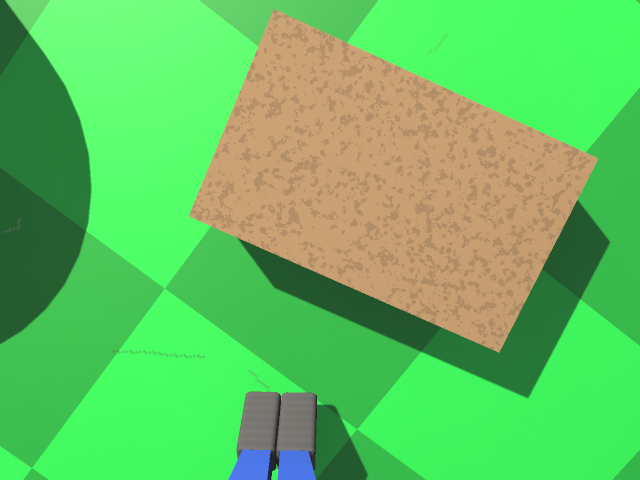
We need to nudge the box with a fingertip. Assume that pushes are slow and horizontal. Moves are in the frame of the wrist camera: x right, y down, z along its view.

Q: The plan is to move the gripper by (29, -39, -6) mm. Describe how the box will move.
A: It slides, and turns counterclockwise by about 20° (seen from above).

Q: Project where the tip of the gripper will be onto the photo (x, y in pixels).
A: (407, 239)

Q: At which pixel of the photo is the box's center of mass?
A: (384, 185)

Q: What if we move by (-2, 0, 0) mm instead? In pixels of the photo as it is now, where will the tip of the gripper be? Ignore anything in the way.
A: (274, 403)
